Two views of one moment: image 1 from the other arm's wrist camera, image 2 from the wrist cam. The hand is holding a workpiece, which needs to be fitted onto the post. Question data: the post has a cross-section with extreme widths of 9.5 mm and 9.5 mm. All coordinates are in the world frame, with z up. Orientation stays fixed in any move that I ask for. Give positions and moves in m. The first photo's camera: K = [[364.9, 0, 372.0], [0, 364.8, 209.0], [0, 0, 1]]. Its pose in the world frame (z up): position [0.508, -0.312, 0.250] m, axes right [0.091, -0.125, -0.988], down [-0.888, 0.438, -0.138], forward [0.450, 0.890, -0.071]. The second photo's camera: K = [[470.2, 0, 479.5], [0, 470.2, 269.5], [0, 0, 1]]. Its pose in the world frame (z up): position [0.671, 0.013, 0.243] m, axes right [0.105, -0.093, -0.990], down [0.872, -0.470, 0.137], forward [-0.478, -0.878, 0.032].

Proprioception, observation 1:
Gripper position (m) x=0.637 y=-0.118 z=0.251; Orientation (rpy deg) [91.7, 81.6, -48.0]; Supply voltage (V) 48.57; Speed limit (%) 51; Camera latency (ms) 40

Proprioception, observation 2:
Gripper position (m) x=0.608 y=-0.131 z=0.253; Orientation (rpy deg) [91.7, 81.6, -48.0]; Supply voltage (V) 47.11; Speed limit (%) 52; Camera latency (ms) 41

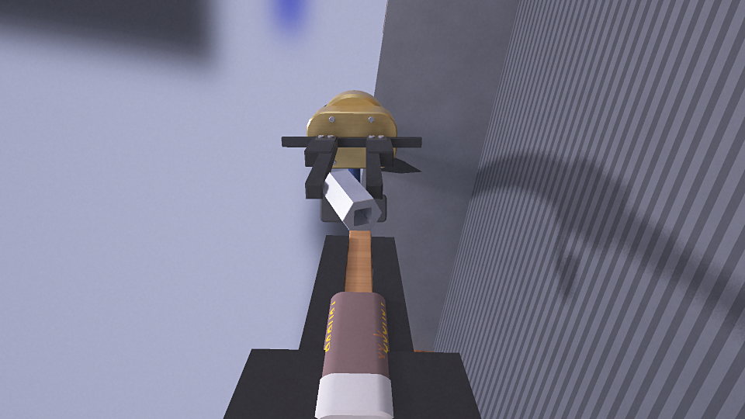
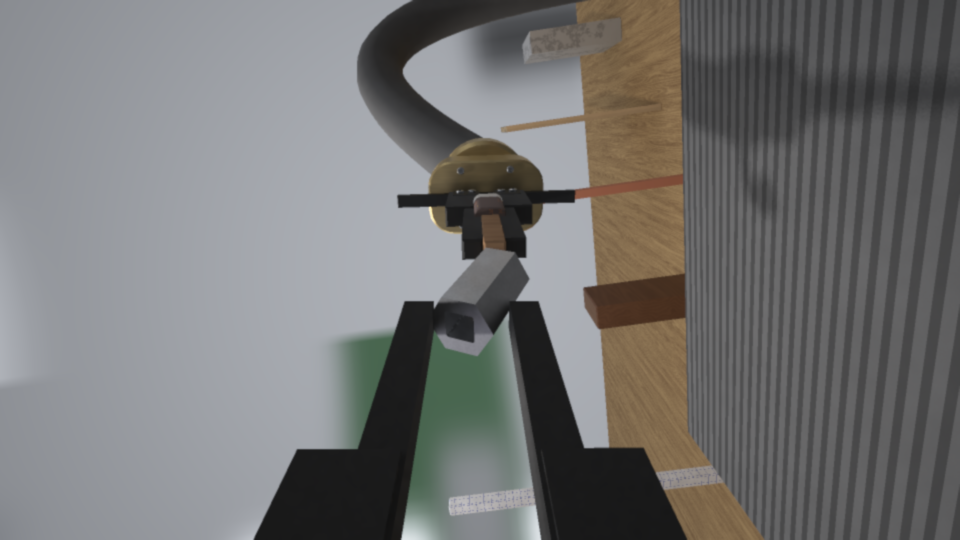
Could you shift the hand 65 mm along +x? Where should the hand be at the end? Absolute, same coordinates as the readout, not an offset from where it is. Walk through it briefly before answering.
Now at x=0.608 y=-0.131 z=0.253
Move by x=0.065 y=0.000 z=0.000
x: 0.608 + 0.065 = 0.673
y: -0.131 + 0.000 = -0.131
z: 0.253 + 0.000 = 0.253
So: x=0.673 y=-0.131 z=0.253

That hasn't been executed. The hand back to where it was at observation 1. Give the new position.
x=0.637 y=-0.118 z=0.251
